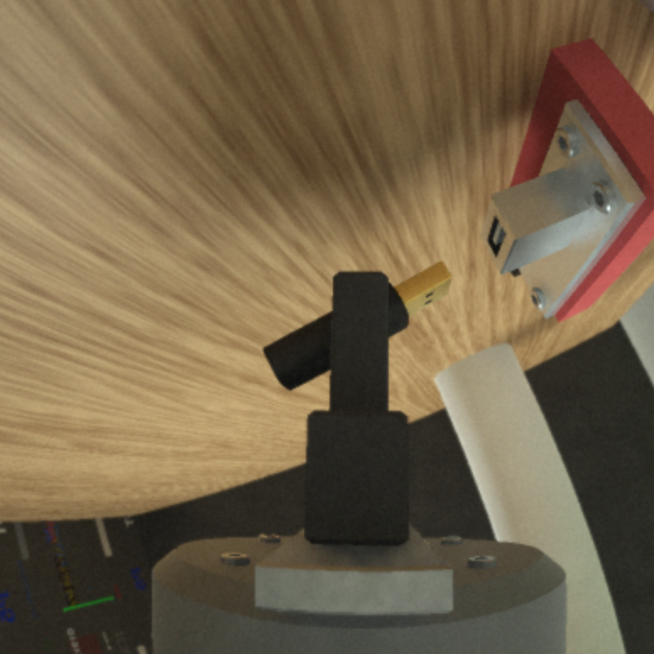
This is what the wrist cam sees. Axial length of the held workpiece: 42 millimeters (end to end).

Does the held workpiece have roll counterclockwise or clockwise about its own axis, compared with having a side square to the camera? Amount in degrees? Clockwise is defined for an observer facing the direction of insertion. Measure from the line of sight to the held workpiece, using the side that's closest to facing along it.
counterclockwise, 15.1 degrees
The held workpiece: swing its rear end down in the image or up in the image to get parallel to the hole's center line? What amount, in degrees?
up, 8.0 degrees
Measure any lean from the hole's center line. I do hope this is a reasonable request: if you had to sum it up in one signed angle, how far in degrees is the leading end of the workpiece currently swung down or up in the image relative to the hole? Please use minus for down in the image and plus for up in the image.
+8.0°
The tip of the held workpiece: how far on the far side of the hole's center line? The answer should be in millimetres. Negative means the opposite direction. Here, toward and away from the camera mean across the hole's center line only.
8.1
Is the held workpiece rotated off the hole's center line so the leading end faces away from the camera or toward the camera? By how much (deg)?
away, 1.9 degrees
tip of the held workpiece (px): [445, 277]
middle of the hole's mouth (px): [496, 237]
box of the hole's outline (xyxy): [487, 214, 505, 258]
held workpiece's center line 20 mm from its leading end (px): [366, 321]
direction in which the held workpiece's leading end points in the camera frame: [0.87, -0.46, 0.19]
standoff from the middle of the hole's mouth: 11.7 mm
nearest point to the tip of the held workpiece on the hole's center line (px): [446, 257]
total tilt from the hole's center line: 8.2 degrees
